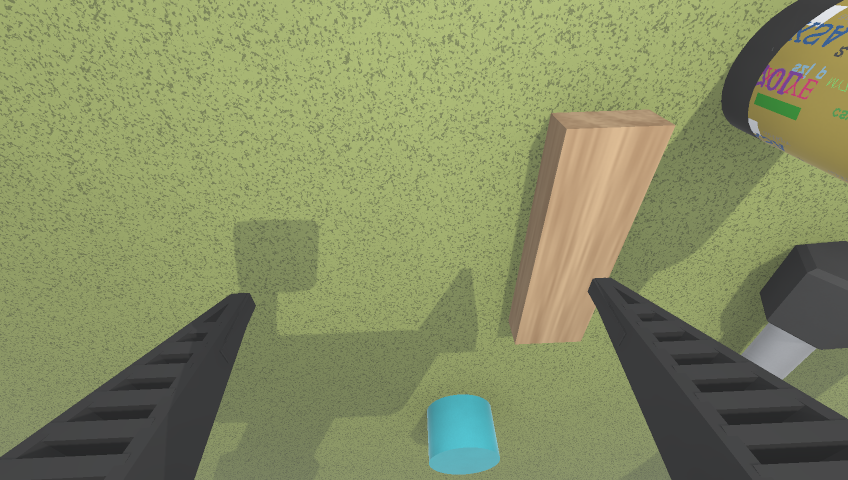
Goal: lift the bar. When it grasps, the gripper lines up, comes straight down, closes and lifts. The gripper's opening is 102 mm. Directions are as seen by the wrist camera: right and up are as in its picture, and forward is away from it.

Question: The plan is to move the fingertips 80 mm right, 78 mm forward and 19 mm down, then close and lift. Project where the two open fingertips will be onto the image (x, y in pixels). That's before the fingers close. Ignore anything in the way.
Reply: [477, 309] and [668, 301]

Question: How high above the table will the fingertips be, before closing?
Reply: 30 mm

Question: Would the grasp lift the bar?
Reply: No
